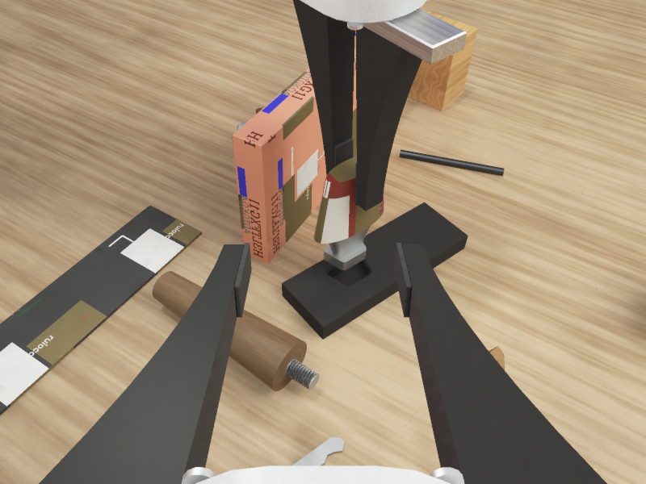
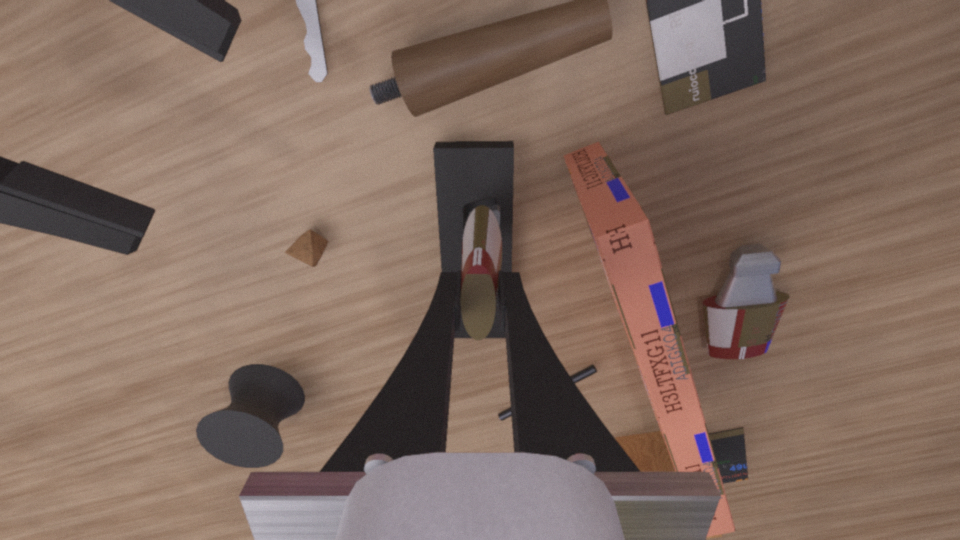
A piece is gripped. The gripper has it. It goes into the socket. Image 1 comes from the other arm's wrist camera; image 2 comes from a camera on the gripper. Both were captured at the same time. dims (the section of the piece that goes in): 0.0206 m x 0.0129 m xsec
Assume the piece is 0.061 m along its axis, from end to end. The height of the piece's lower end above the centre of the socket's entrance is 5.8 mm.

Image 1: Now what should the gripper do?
Shift the piece 3.1 mm to the right. Then slide it straight in.
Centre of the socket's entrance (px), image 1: (351, 270)
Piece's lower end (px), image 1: (346, 262)
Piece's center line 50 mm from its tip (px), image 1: (353, 187)
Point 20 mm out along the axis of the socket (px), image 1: (354, 243)
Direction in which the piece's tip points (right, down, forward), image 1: [-0.03, 0.68, 0.74]
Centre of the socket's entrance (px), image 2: (479, 221)
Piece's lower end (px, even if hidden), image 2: (484, 222)
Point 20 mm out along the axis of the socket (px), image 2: (478, 242)
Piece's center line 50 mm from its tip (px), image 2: (479, 285)
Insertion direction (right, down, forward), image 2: [0.03, -0.52, 0.86]
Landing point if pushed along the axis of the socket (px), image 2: (485, 216)
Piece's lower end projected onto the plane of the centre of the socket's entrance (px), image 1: (345, 269)
